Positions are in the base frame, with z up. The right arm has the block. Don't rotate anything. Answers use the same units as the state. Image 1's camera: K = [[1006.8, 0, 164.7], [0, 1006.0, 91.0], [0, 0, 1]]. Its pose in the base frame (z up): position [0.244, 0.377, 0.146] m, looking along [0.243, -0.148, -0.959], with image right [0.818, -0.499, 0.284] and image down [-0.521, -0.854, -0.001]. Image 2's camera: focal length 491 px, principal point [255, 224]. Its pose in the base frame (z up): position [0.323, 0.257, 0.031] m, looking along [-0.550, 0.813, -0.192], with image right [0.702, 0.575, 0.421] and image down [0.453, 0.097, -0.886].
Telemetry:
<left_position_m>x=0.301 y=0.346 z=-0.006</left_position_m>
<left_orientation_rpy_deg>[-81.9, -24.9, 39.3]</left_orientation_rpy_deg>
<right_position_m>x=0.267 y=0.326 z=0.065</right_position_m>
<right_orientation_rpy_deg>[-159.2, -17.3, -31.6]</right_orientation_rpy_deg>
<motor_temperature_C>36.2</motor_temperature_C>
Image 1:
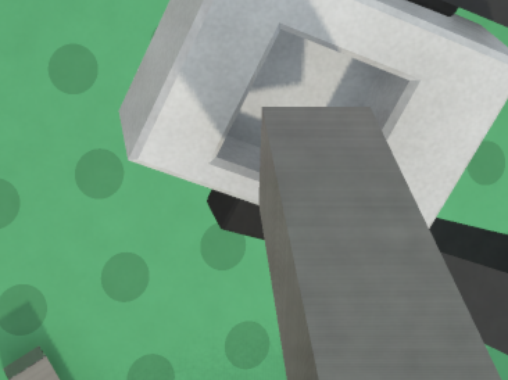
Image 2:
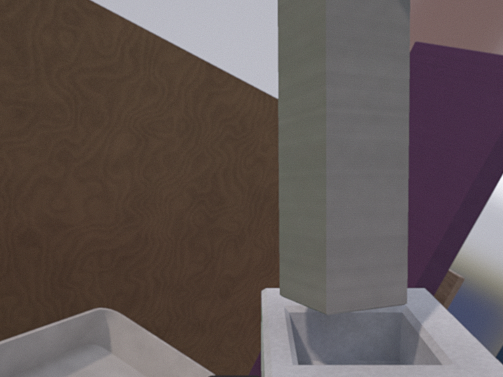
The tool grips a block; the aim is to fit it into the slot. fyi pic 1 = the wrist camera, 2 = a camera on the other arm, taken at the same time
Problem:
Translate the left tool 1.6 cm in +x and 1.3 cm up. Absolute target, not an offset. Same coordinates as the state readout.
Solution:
x=0.317 y=0.346 z=0.007
